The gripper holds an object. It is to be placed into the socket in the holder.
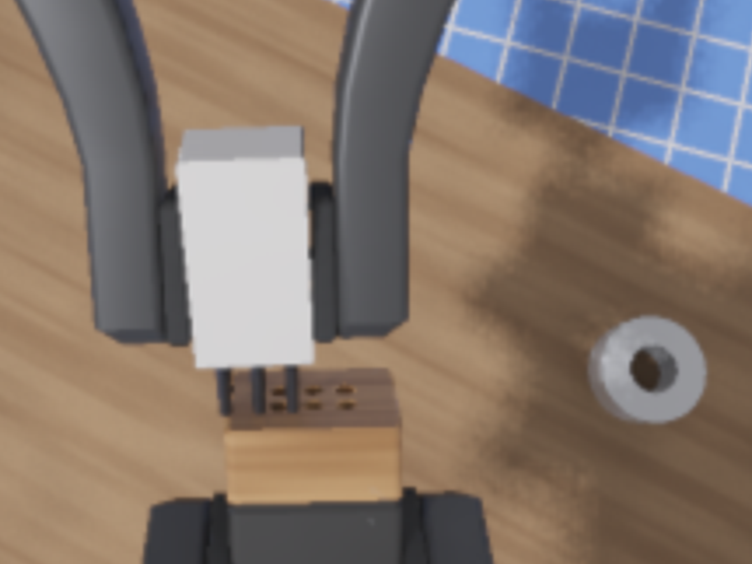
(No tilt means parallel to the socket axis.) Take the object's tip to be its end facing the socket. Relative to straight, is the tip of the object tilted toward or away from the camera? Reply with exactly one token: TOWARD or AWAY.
AWAY
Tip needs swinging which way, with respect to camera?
Toward the camera.
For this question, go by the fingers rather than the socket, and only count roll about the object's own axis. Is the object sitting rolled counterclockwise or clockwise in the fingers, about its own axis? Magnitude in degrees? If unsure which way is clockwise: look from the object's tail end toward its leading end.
0°
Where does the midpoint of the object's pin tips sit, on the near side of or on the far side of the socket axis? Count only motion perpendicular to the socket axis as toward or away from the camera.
near side
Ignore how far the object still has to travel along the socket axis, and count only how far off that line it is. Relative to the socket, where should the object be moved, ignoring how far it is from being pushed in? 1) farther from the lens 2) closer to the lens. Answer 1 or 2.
1
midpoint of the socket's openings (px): x=312, y=397
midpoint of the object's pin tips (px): x=259, y=400
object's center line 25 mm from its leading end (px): x=245, y=186
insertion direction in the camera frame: [0.02, 0.96, 0.28]
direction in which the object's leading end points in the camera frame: [0.04, 0.89, 0.45]
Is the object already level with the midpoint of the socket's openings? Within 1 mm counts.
yes
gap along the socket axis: 0.6 mm
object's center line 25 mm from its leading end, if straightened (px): x=250, y=169
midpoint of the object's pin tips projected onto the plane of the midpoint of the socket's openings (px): x=260, y=406
